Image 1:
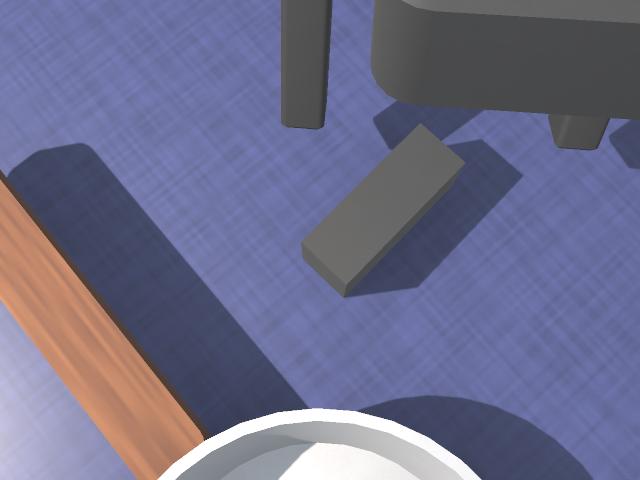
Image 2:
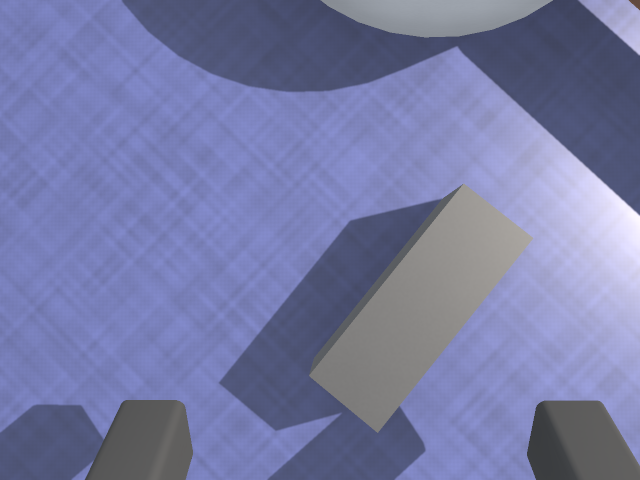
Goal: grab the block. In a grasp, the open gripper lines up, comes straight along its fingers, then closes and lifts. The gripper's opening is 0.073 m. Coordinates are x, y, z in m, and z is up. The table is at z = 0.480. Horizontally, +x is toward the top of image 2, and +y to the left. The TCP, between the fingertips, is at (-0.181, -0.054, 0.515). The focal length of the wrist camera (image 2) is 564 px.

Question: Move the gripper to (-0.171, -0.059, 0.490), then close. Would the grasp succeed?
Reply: Yes
